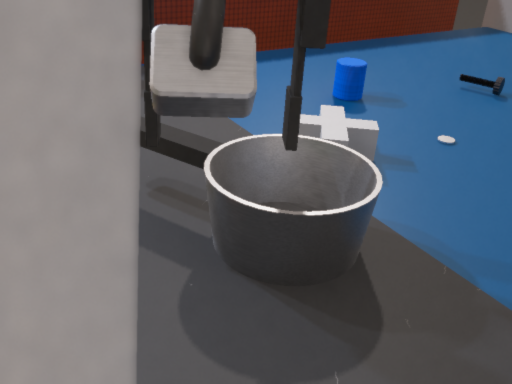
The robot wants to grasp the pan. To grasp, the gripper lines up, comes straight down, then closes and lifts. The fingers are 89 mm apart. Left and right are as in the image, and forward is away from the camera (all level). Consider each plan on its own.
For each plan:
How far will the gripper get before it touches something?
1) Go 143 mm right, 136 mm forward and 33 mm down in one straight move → About 33 mm
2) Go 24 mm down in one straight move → All the way
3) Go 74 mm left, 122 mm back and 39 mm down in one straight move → About 69 mm
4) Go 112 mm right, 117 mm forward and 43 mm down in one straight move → About 21 mm
